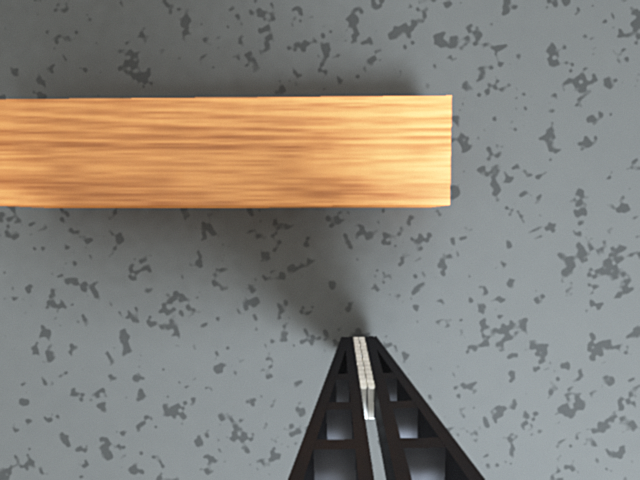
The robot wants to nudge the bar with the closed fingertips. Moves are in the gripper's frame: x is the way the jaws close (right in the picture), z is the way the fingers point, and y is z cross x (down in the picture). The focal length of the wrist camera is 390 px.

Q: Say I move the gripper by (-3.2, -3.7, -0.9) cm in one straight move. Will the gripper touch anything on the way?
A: No
